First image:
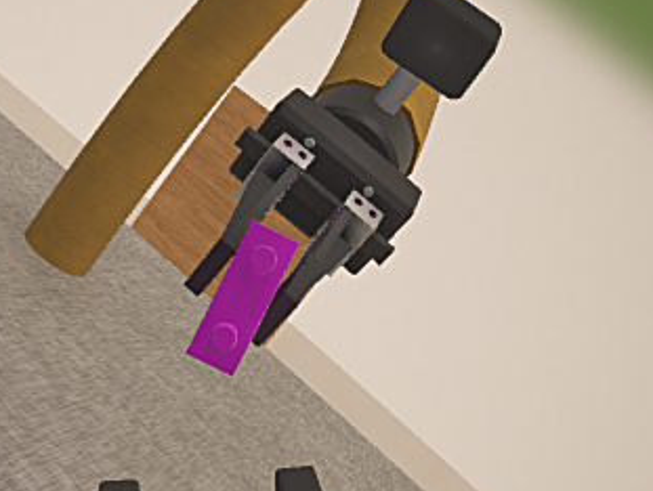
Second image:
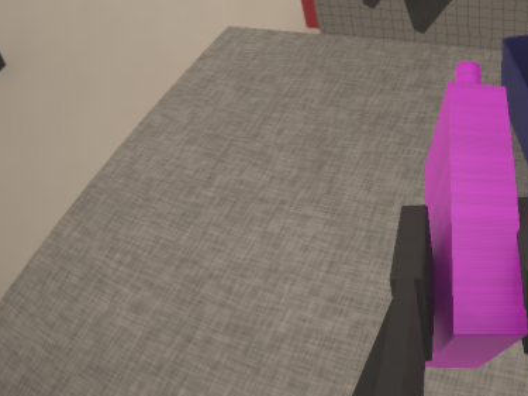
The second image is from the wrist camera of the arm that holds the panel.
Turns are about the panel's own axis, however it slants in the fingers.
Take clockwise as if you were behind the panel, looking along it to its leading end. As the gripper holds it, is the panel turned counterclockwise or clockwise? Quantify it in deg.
clockwise, 13.3°

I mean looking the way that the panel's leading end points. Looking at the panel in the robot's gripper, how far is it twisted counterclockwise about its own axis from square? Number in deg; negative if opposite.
-13.3

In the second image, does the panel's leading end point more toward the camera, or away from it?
away

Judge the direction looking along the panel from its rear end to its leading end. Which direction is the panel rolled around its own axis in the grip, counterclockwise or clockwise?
clockwise
